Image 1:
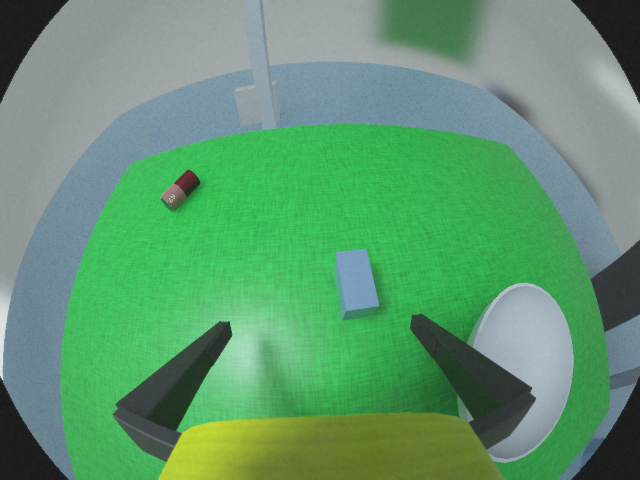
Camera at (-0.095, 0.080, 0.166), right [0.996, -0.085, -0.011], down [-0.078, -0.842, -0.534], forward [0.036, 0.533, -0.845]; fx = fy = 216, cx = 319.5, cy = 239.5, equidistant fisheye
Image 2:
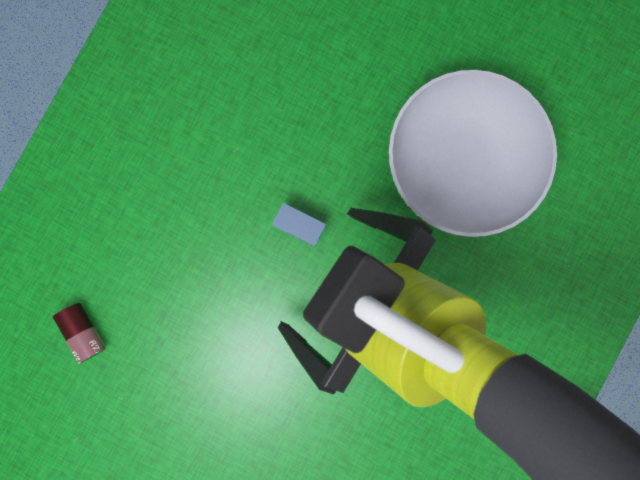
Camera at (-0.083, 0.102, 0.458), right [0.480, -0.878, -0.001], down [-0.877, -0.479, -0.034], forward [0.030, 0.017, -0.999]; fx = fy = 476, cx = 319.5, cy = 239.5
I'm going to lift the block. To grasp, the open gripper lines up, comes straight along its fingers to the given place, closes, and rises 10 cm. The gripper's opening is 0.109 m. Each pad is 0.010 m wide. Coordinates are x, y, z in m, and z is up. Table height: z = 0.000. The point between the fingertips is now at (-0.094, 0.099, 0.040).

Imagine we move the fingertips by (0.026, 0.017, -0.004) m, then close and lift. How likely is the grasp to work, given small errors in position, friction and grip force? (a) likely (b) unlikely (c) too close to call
c

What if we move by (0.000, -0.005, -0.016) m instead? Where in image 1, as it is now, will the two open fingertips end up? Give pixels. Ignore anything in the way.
(240, 339) and (403, 333)

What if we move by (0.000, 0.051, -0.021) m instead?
(245, 268) and (385, 263)

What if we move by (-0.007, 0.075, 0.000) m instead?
(231, 227) and (375, 222)
